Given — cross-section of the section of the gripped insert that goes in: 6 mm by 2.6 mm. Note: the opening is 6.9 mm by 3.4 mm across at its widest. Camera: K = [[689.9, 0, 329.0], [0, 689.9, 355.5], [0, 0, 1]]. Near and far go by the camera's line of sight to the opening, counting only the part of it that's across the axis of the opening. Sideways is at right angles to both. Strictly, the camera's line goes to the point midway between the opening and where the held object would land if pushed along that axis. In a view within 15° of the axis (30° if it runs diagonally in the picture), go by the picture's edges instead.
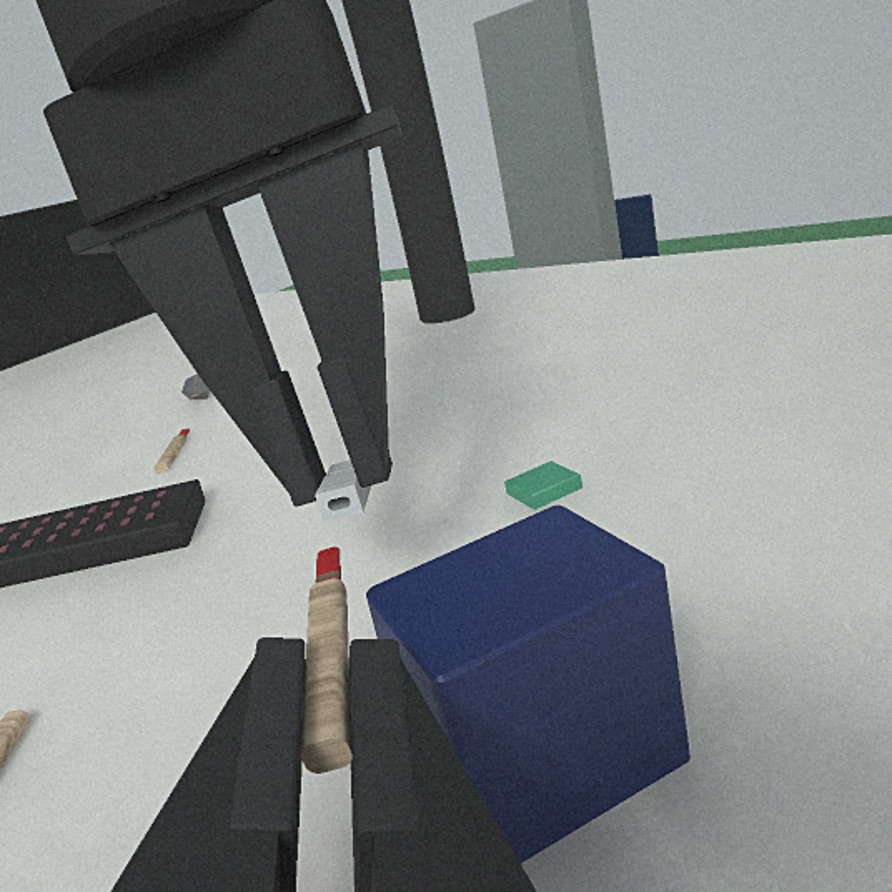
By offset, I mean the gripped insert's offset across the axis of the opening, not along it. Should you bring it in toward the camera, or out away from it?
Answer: In toward the camera
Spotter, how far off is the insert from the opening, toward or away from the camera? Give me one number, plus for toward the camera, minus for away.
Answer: -1.1 mm
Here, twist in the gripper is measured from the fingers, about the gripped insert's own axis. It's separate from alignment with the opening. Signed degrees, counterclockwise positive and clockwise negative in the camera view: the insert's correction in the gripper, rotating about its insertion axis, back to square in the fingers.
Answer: -20°
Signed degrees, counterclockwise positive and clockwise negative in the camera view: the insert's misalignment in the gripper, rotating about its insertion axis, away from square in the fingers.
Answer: 20°
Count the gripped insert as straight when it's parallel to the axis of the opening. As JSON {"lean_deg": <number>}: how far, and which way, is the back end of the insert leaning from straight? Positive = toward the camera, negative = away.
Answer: {"lean_deg": -4}
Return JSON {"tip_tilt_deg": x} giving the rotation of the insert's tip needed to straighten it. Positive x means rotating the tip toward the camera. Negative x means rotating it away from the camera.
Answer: {"tip_tilt_deg": -4}
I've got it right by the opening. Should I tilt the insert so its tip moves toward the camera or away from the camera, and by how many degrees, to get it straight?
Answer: Tip away from the camera, 4°
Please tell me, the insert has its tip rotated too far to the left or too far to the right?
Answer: Too far to the left.
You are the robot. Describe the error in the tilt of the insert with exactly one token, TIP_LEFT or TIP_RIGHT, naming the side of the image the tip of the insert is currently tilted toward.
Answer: TIP_LEFT
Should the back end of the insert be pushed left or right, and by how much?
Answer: Left, 11°
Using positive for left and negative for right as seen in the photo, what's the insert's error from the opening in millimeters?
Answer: -2.3 mm
